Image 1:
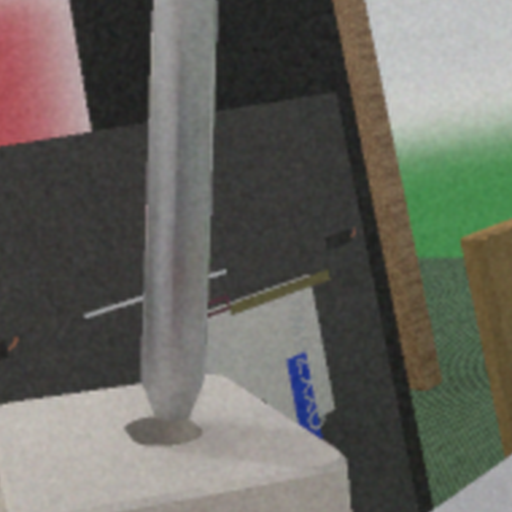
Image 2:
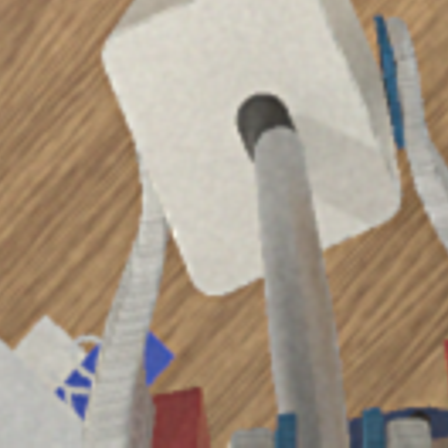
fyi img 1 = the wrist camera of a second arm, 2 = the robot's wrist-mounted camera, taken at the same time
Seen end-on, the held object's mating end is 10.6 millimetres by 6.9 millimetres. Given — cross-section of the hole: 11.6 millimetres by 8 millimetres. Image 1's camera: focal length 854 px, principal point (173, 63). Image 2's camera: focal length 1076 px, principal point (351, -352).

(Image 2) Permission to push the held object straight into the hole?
Not yet. Tilt the held object's tail end 7° left and 5° toward the camera, pivoting on its leading end. Twist it 21° counterclockwise, as seen from its tail end. Move the held object 1.7 mm left and 1.4 mm toward the camera. Then push it straight in.
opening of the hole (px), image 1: (162, 429)
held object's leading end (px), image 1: (172, 409)
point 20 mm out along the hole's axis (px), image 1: (150, 250)
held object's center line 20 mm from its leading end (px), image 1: (178, 230)
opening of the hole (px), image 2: (267, 131)
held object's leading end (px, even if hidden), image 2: (277, 149)
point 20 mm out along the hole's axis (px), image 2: (258, 191)
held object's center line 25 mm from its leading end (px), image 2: (291, 253)
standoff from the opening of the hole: 2.6 mm
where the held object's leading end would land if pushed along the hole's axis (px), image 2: (278, 142)
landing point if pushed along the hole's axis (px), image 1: (174, 433)
